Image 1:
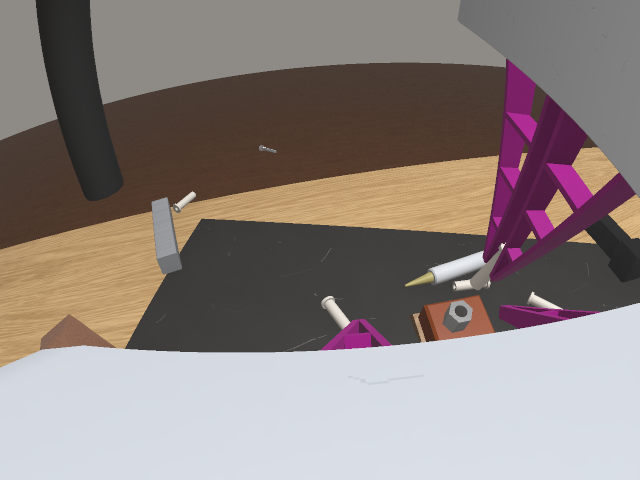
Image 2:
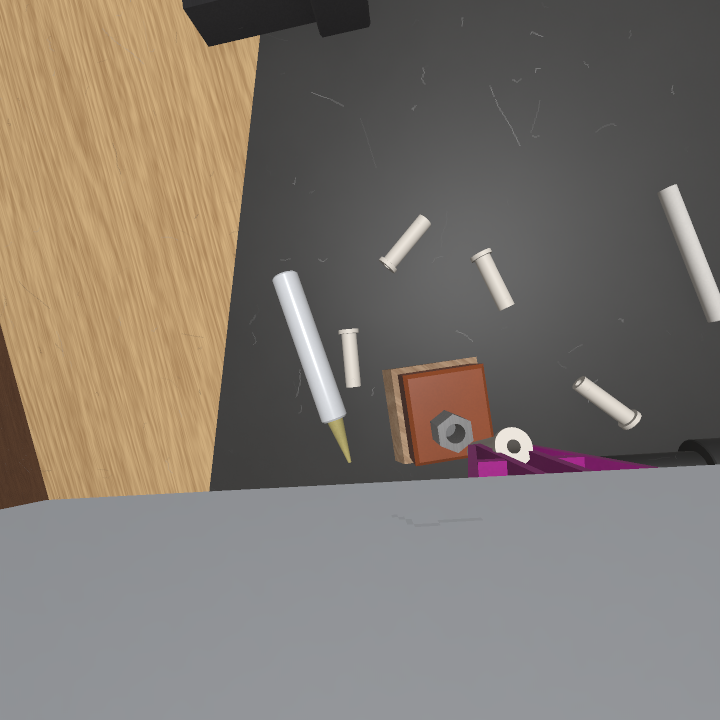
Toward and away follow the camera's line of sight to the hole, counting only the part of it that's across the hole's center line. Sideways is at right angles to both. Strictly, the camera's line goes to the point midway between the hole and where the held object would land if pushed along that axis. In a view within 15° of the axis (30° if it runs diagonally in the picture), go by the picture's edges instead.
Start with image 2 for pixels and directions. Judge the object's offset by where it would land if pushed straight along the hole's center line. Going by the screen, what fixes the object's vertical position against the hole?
Bring it higher

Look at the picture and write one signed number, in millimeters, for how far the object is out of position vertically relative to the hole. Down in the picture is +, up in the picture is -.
+1.0 mm

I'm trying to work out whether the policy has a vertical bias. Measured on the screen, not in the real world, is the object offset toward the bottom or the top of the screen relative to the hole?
Bottom

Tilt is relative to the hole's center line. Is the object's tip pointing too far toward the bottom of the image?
Yes

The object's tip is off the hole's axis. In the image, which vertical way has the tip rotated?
Down
